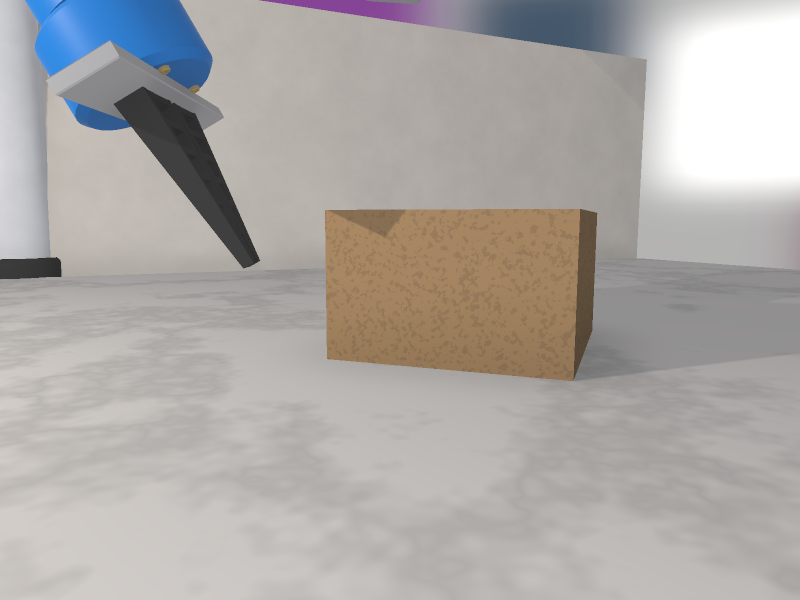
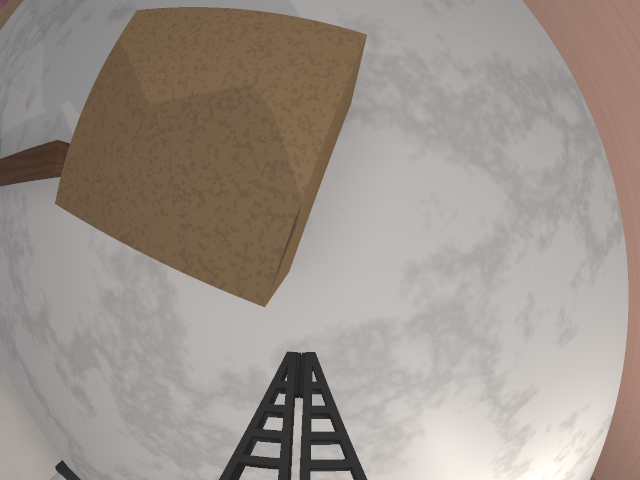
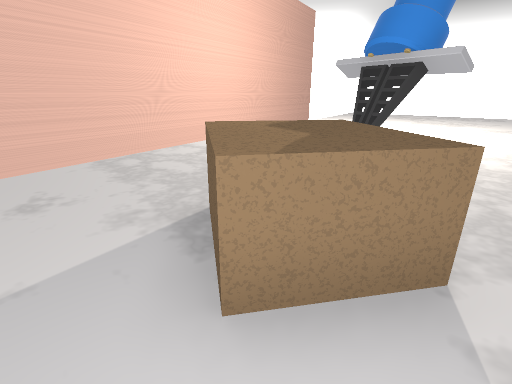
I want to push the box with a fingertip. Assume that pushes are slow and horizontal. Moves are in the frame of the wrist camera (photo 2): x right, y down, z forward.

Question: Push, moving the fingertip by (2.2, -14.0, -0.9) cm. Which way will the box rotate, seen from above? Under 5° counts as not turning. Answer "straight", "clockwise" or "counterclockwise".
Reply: counterclockwise

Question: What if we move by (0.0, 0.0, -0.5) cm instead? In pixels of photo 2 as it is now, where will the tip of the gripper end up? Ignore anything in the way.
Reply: (300, 360)

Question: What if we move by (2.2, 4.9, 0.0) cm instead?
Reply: (347, 436)

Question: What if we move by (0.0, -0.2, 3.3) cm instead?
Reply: (305, 327)

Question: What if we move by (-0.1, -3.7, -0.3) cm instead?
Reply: (297, 273)
